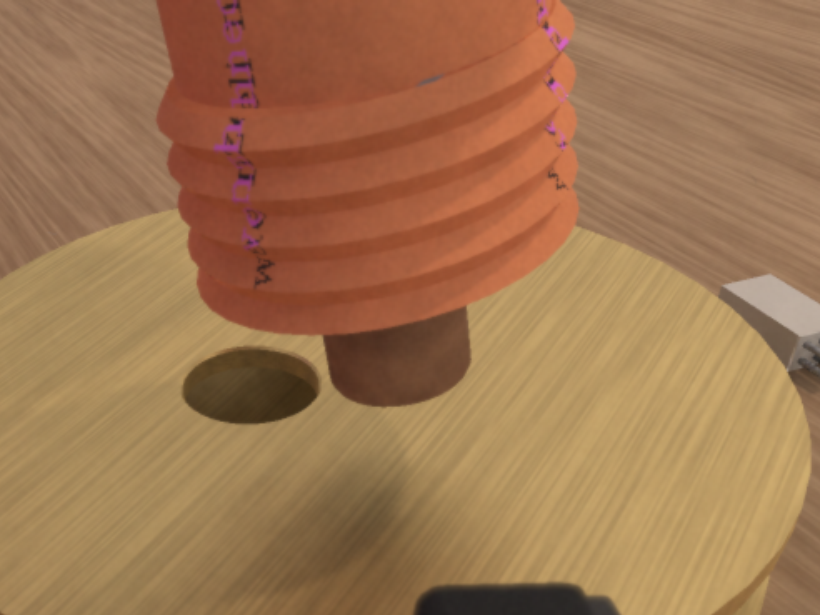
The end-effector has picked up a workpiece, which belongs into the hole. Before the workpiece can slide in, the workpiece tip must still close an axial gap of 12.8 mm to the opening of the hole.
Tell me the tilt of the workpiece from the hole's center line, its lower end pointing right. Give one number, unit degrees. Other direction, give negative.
9.9

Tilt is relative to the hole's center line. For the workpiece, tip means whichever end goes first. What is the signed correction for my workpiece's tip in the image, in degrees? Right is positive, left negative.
-9.9°

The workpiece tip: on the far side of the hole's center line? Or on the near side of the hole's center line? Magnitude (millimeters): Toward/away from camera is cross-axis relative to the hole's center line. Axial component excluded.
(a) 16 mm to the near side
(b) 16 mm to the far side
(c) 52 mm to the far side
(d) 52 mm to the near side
a

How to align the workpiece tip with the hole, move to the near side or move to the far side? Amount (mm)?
far side, 16 mm

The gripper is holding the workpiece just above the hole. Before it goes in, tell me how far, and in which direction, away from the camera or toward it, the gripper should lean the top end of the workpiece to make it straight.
2.2 degrees, toward the camera

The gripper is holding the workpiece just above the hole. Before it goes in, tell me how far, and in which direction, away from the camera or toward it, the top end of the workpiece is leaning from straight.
2.2 degrees, away from the camera
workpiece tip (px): [400, 370]
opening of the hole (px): [250, 383]
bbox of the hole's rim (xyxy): [182, 347, 318, 422]
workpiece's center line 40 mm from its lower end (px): [359, 65]
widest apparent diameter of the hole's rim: 136 px
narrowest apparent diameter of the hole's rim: 75 px
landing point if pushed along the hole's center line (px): [394, 447]
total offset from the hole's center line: 27 mm
